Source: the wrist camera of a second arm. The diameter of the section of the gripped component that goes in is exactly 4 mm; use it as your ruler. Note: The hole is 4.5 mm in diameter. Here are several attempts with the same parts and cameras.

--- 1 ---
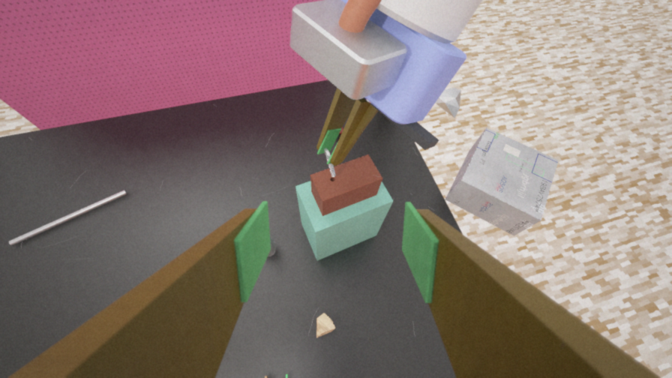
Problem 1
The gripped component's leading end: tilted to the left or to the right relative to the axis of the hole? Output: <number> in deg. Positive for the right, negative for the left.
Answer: +10
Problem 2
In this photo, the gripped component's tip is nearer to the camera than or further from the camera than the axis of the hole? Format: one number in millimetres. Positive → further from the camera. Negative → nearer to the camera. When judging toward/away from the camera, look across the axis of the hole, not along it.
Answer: +0.8
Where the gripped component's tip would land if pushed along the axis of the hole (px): (333,178)

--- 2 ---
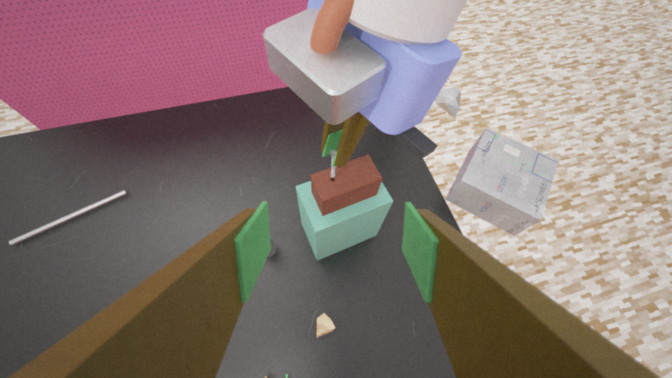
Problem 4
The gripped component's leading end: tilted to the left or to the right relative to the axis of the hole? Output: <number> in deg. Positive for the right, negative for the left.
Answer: 0
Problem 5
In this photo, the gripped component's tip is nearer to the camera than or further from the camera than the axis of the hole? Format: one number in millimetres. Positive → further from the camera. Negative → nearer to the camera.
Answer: 0.0
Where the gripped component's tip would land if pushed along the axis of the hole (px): (332,179)

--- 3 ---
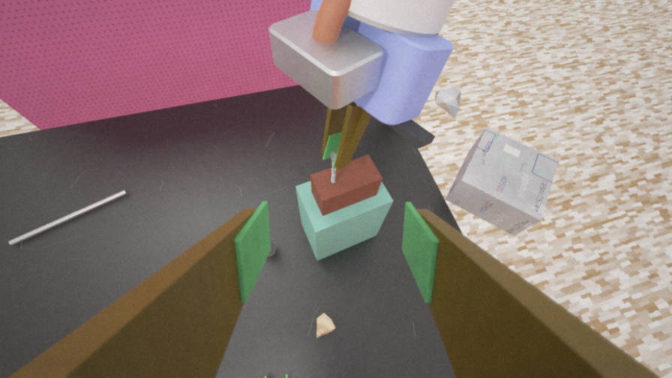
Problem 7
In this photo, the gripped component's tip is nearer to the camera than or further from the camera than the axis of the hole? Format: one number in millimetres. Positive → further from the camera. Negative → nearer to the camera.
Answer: -2.9
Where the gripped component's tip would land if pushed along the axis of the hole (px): (333,181)

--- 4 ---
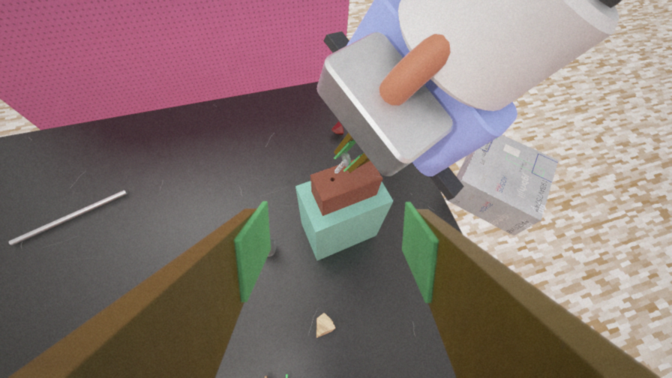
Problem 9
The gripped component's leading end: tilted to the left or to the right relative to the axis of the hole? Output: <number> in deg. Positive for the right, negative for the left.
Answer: -13
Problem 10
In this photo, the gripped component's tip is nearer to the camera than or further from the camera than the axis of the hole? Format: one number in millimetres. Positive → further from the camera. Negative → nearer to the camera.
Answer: +0.5
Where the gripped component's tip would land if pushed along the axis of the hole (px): (335,179)

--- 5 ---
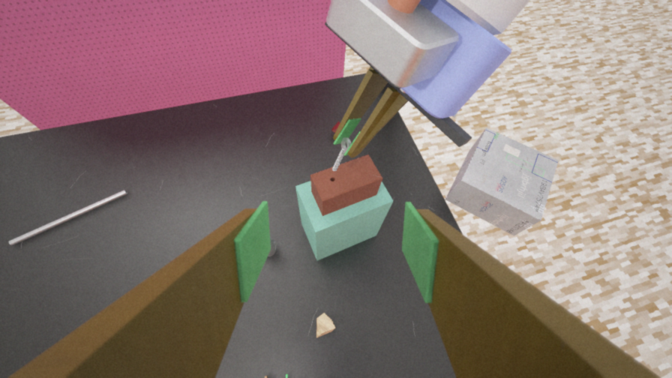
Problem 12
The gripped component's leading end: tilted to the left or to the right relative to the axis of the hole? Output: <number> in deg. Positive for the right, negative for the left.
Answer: -14
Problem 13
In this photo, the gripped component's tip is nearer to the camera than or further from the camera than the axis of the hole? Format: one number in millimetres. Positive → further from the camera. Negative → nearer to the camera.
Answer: -2.9
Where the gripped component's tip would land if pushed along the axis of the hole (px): (333,181)

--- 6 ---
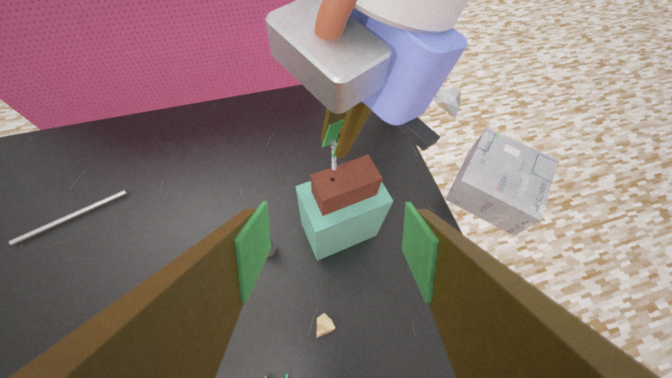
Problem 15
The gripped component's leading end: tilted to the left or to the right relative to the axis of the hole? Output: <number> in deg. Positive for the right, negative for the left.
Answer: +2
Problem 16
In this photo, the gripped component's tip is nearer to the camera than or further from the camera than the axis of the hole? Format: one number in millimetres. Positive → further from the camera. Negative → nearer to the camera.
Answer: +4.2
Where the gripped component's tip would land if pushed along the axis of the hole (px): (333,175)

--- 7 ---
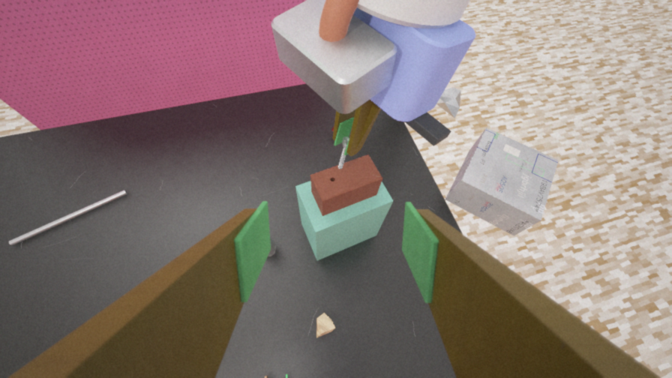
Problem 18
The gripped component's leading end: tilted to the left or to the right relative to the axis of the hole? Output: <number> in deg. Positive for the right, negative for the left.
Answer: -6
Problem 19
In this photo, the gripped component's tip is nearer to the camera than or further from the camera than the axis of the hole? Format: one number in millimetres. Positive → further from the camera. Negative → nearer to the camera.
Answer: +6.2
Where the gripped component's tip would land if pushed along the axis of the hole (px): (339,174)

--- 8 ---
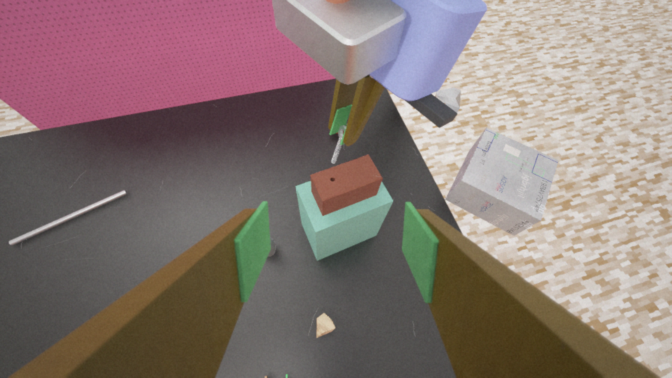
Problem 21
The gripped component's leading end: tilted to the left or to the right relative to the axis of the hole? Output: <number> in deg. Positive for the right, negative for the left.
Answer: -12
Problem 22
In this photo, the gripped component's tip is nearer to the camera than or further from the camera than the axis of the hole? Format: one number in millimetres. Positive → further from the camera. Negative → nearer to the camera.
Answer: +1.5
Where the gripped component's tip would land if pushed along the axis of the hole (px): (332,177)
